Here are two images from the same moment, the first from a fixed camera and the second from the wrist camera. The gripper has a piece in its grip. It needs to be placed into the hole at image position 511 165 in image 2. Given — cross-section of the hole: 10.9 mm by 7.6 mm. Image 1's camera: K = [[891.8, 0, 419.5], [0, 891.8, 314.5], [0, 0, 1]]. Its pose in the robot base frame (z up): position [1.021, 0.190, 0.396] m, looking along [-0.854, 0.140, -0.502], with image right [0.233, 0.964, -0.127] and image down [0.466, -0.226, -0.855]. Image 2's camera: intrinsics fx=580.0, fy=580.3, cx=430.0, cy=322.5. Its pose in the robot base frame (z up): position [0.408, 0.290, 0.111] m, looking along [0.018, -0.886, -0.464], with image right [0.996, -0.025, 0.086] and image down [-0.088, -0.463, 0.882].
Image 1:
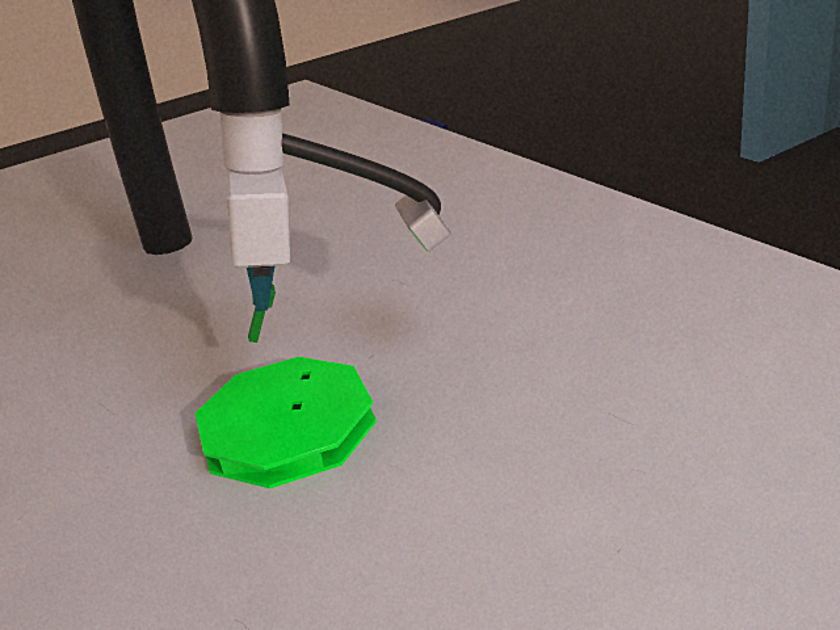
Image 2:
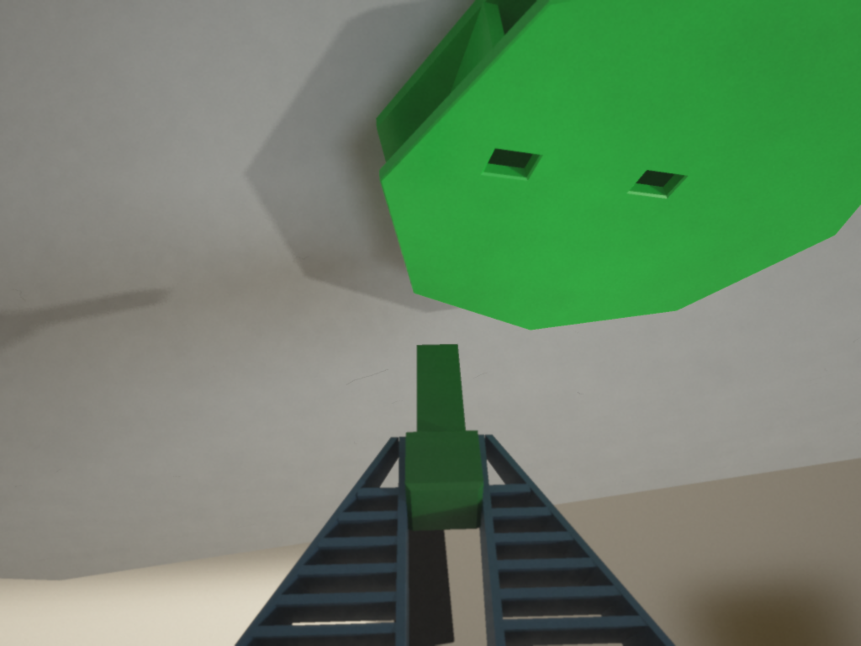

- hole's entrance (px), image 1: (305, 375)
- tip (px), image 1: (252, 339)
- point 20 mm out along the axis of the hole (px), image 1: (300, 353)
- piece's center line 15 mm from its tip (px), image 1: (257, 322)
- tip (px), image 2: (437, 354)
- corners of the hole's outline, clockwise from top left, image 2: (495, 149), (540, 156), (526, 179), (483, 173)
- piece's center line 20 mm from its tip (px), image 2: (439, 412)
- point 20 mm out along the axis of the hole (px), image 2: (525, 237)
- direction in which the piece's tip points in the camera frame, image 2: [-0.02, -0.60, 0.80]
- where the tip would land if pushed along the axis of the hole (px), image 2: (427, 254)
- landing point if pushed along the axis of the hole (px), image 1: (261, 371)
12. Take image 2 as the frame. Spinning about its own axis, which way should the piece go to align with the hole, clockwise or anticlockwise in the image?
It should go clockwise.
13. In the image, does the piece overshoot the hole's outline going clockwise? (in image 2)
No.
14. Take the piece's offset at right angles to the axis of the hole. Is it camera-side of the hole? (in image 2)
No.
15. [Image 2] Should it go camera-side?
Yes.
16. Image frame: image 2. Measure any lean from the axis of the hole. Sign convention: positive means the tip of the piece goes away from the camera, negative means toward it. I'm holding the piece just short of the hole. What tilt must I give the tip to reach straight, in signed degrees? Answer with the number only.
-25
